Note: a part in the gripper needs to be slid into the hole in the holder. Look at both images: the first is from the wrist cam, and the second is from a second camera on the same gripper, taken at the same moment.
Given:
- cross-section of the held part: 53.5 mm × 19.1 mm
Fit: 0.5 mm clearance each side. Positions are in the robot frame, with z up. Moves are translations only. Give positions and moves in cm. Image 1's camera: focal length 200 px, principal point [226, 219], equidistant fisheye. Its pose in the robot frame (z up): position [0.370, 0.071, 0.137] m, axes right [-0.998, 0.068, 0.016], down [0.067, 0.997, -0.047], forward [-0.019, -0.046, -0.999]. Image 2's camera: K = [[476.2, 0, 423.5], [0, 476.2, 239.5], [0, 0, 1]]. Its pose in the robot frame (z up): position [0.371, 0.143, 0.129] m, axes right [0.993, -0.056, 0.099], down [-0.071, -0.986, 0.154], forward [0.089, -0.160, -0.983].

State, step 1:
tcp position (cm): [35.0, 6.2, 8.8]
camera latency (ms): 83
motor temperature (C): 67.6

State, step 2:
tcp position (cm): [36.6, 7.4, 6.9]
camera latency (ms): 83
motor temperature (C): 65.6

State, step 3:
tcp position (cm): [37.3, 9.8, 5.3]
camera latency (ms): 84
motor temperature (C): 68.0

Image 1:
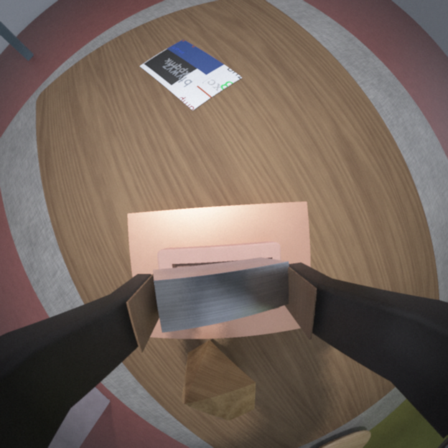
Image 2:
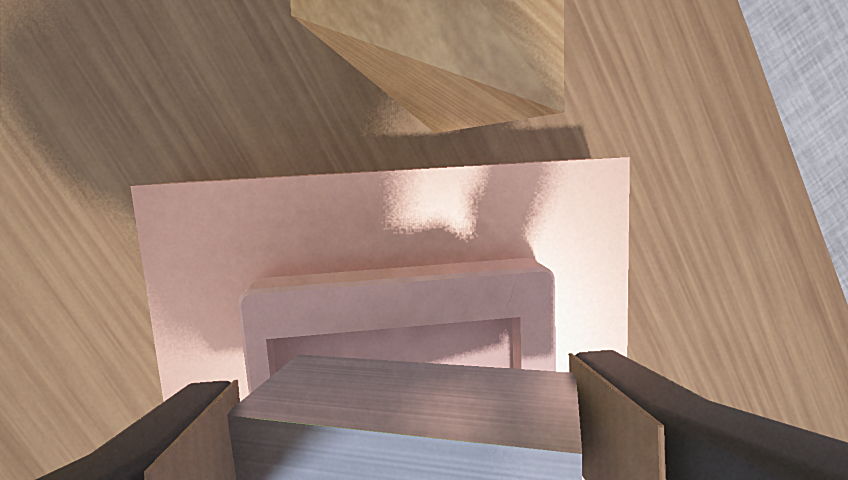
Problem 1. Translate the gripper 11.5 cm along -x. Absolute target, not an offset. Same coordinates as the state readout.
[25.8, 9.8, 5.3]
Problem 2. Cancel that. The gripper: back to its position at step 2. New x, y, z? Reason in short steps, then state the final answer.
Now at [37.3, 9.8, 5.3]
Move by [-0.7, -2.4, 1.6]
x: 37.3 - 0.7 = 36.6
y: 9.8 - 2.4 = 7.4
z: 5.3 + 1.6 = 6.9
Final answer: [36.6, 7.4, 6.9]
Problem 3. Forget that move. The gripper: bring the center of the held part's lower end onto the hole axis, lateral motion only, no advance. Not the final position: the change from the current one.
[-0.5, 0.2, 0.0]
